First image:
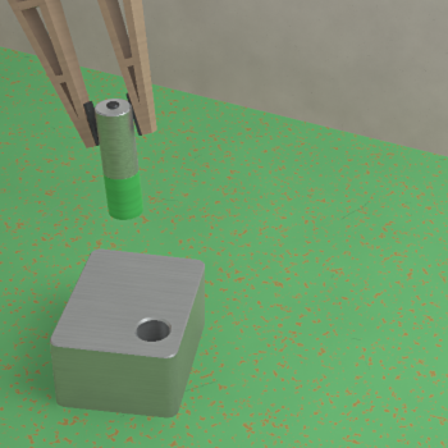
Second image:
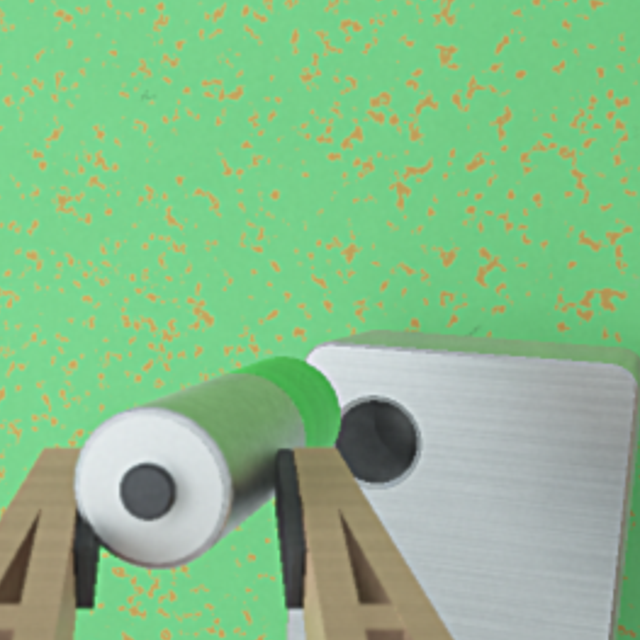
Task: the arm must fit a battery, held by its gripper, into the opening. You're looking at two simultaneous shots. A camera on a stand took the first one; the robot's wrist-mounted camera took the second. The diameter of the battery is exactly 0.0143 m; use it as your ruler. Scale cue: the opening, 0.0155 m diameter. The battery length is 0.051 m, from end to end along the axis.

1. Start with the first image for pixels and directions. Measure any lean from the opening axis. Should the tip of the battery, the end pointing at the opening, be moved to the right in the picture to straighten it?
No
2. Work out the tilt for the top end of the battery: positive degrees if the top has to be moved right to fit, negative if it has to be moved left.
+3.4°
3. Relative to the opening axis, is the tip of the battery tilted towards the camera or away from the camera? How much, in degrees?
towards, 1.2°
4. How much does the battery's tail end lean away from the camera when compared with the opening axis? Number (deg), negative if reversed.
1.2
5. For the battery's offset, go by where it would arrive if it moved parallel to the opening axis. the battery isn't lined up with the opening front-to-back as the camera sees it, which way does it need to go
back, away from the camera
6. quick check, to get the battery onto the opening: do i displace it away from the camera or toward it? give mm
away from the camera, 13.4 mm
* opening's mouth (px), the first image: x=152, y=329
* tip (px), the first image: x=126, y=211
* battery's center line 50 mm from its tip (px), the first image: x=113, y=106
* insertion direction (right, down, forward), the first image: [-0.11, 0.82, 0.56]
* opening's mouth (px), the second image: x=374, y=443
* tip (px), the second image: x=283, y=414
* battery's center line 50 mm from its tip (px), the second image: x=150, y=490
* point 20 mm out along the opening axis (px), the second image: x=347, y=459
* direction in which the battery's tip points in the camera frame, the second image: [0.30, -0.16, 0.94]
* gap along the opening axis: 78.9 mm
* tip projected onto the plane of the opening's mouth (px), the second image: x=410, y=361
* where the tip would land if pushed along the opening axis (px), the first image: x=132, y=350
